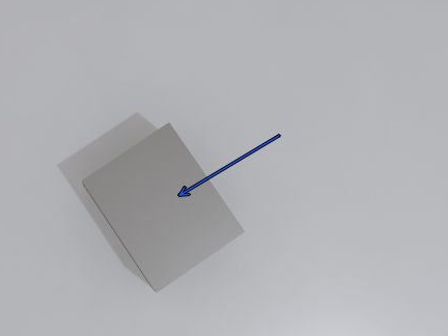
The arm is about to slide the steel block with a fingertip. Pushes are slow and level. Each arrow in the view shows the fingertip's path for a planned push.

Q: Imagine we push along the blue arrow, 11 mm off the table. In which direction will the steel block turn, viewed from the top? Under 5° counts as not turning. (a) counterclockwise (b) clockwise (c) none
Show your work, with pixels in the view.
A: The push goes from (279, 135) to (179, 195).
In the view, it goes mostly left.
The center of mass is at (159, 207).
The push's line passes through the center of mass.
Pushing left, through the center of mass, slides it with almost no turn.
Answer: c
